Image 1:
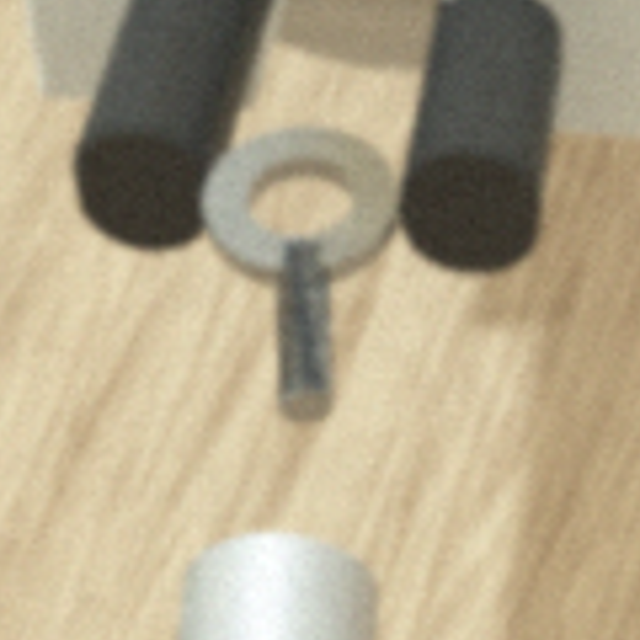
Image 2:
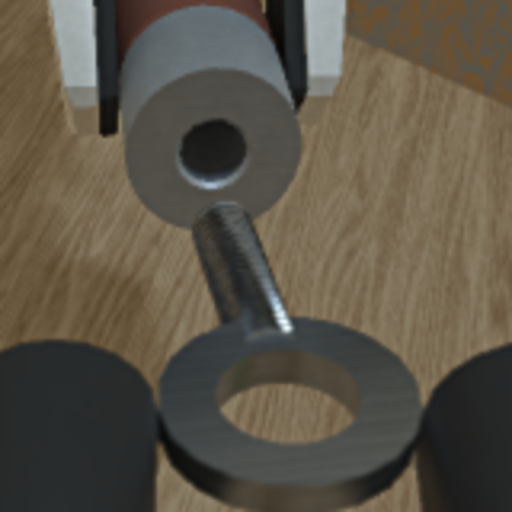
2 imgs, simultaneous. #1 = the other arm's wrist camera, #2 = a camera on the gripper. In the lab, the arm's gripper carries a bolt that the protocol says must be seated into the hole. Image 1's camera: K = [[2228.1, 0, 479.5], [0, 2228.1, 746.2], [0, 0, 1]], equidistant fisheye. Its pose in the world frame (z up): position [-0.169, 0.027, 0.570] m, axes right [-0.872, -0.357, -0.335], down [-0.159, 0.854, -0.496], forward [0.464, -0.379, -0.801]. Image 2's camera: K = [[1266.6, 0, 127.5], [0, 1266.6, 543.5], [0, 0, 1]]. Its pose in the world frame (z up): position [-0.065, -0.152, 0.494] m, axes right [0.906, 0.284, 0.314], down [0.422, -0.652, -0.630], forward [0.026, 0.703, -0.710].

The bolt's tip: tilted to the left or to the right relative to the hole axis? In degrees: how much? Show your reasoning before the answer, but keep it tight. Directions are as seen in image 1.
Tip at [306, 408]
30 mm back along its center line: [300, 150]
If it were straight, that would be at [328, 145]
The difference has a component of 28.0 px to the left
At about 10.86 px/mm, that's 28.0 / 10.86 = 2.6 mm
Its back end leans asin(2.6 / 30) = 5° that way, so its tip points to the right
Answer: Right, 5°

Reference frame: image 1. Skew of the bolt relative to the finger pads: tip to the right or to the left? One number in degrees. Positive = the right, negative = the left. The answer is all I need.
10

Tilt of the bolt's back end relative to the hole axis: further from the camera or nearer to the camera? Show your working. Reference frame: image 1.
Tip at [306, 408]
30 mm back along its center line: [300, 150]
If it were straight, that would be at [328, 145]
The difference has a component of 6.3 px further from the camera
At about 7.22 px/mm, that's 6.3 / 7.22 = 0.9 mm
Its back end leans asin(0.9 / 30) = 2° that way, so its tip points nearer to the camera
Answer: Further

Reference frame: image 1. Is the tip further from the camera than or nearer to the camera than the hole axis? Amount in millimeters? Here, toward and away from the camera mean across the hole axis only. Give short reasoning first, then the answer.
Image 1: tip at [306, 408], hole at [281, 587]
Image 2: tip at [221, 226], hole at [213, 154]
Let g be the gap along the axis, d the offset away from image 1's camera, and s the offset to the right in image 1
s ≈ 0.8 mm
In image 1 it looks 15.2 mm out along the axis: 0.86 g - 0.51 d = 15.2
In image 2 it looks 5.6 mm out along the axis: 0.48 g + 0.87 d - 0.08 s = 5.6
Solving: g = 16.2 mm, d = -2.4 mm
Answer: Nearer, 2.4 mm
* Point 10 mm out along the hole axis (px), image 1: [289, 485]
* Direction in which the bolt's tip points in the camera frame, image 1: [0.06, 0.88, -0.47]
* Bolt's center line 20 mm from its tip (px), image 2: [276, 383]
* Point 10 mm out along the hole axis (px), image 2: [225, 212]
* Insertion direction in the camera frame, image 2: [-0.05, -0.71, 0.70]
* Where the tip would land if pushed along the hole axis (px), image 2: [201, 129]
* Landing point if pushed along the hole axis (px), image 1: [292, 572]

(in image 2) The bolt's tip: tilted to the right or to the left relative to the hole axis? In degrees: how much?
Left, 5°

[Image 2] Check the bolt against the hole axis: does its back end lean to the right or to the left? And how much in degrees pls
Right, 5°
